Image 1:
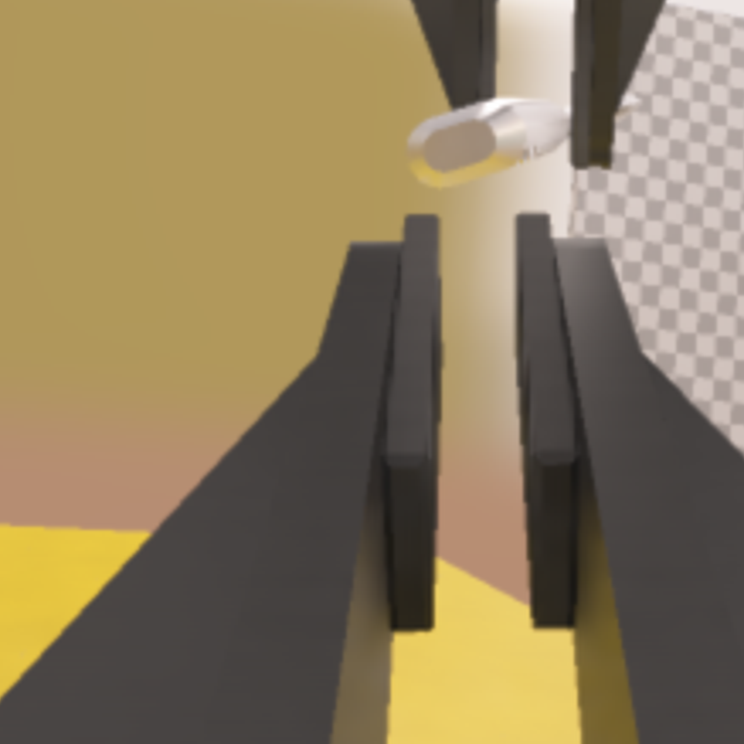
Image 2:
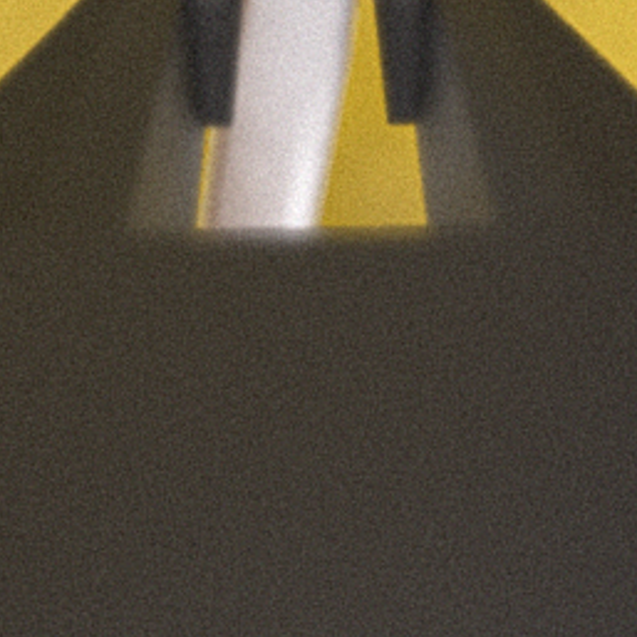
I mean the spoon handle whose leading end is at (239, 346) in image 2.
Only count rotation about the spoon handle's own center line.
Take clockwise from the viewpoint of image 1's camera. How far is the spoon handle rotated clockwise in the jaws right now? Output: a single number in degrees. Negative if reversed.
-19
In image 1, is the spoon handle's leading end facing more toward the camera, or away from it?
Toward
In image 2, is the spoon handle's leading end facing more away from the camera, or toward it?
Away
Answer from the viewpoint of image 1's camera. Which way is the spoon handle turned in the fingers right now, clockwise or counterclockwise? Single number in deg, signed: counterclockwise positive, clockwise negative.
19
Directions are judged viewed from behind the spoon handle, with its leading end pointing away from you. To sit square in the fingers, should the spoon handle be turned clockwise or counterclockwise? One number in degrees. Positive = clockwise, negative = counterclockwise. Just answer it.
-19
